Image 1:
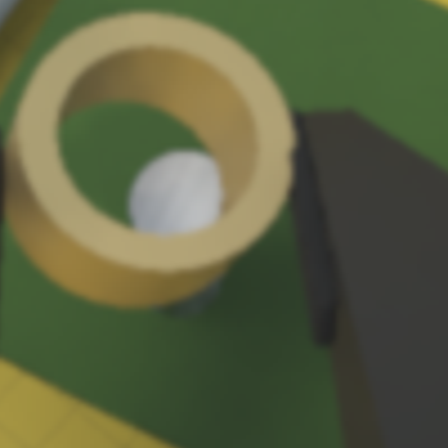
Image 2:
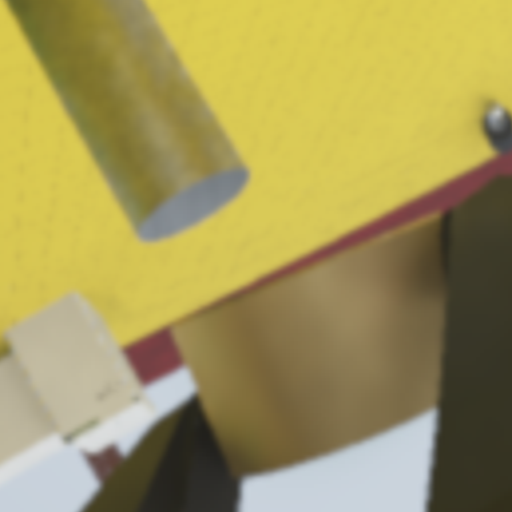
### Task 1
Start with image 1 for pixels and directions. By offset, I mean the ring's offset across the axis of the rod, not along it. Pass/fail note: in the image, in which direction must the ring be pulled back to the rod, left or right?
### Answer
Right
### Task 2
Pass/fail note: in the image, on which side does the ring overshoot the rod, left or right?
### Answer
Left
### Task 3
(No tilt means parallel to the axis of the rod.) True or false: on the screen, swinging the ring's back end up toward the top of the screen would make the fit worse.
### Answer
True
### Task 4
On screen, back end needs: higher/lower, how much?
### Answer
Lower, 7°
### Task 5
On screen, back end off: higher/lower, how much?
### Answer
Higher, 7°
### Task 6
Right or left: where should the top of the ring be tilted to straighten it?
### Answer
left
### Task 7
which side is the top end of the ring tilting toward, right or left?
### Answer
right
